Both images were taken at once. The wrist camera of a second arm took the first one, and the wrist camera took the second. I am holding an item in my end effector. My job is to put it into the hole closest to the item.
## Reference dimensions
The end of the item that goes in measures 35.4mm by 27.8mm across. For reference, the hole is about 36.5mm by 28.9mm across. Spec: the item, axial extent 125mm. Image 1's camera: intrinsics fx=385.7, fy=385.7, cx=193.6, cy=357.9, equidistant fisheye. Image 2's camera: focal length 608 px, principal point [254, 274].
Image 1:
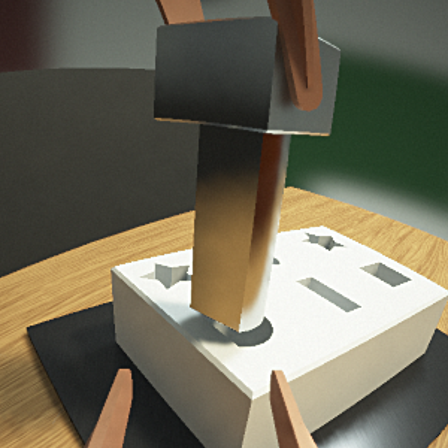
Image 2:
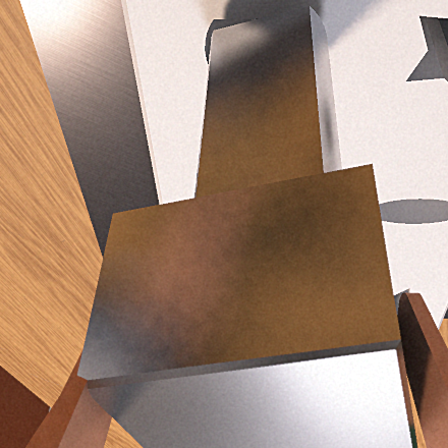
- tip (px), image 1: [226, 313]
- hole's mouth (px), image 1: [236, 325]
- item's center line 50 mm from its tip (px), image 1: [237, 212]
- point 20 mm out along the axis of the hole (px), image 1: [241, 289]
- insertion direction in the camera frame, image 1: [-0.05, 0.78, 0.62]
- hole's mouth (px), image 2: [261, 50]
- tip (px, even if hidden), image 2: [269, 46]
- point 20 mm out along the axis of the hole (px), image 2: [261, 87]
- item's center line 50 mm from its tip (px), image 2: [269, 155]
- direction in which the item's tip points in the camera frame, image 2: [0.01, -0.78, 0.62]
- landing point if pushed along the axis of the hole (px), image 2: [269, 34]
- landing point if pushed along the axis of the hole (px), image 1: [225, 326]
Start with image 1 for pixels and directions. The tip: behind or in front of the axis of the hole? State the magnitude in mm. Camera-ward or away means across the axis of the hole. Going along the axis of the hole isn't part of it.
in front, 2.2 mm
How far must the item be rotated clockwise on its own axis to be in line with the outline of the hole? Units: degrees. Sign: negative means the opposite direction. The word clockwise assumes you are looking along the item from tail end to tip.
+14.6
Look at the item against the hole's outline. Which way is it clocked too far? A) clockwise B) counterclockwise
B
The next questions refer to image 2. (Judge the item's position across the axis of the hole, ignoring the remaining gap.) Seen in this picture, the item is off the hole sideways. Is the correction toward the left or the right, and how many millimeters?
Toward the left, 2.2 mm
